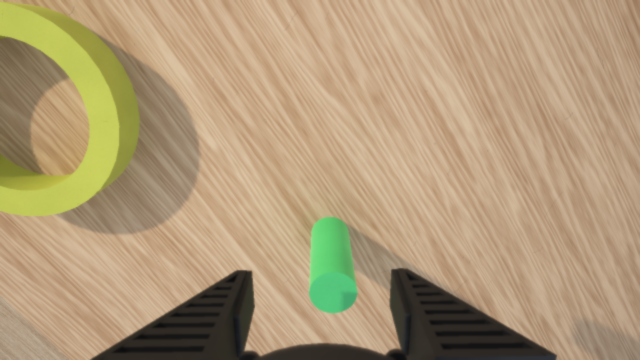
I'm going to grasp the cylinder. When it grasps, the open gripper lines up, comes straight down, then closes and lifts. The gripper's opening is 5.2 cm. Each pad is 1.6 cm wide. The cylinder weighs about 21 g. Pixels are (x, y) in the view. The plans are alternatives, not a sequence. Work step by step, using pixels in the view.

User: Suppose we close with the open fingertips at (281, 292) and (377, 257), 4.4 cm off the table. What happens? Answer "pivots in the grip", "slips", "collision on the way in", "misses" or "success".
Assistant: Way in: clear.
The fingers overlap it by 1.7 cm from their tips.
Width at the pads: 2.2 cm
Once gripped, the pads press on it head-on.
Weight: about 21 g
Center of mass: (331, 259), 0.0 cm horizontally from the middle of where it's gripped
The pads can hold that.
Answer: success

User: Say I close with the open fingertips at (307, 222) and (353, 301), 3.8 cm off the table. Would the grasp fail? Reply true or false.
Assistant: Way in: clear.
The fingers overlap it by 2.2 cm from their tips.
Width at the pads: 2.2 cm
Once gripped, the pads press on it head-on.
Weight: about 21 g
Center of mass: (331, 259), 0.1 cm horizontally from the middle of where it's gripped
The pads can hold that.
Answer: false

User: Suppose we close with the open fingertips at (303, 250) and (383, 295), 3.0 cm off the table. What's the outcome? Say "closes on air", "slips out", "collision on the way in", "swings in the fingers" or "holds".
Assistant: Way in: clear.
The fingers overlap it by 3.0 cm from their tips.
Width at the pads: 2.2 cm
Once gripped, the pads press on it head-on.
Weight: about 21 g
Center of mass: (331, 259), 0.4 cm horizontally from the middle of where it's gripped
The pads can hold that.
Answer: holds

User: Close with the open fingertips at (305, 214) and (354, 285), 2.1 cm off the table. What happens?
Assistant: Way in: clear.
The fingers overlap it by 3.9 cm from their tips.
Width at the pads: 2.1 cm
Once gripped, the pads press on it head-on.
Weight: about 21 g
Center of mass: (331, 259), 0.0 cm horizontally from the middle of where it's gripped
The pads can hold that.
Answer: It's held firmly, and lifts cleanly.

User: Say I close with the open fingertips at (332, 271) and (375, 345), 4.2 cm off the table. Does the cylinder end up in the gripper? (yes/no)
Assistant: Way in: a finger hits the cylinder at (316, 296).
Answer: no
